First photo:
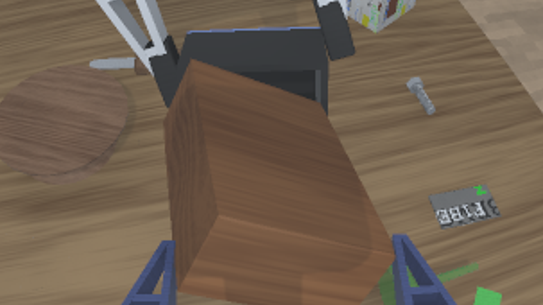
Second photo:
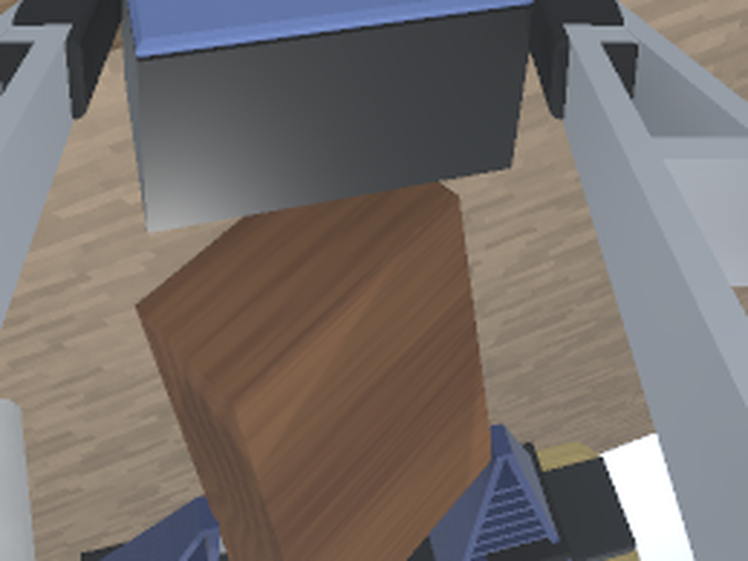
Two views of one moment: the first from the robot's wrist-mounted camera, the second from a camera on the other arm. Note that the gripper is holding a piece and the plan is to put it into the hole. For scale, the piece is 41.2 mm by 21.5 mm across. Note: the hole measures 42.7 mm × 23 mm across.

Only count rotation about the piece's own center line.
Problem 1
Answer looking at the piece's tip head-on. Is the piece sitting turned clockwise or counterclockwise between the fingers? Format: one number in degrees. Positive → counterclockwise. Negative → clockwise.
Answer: 28.2
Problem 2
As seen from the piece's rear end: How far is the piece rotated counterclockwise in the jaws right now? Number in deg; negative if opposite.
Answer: -28.2
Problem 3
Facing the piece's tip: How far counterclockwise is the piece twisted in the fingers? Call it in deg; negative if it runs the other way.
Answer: 28.2
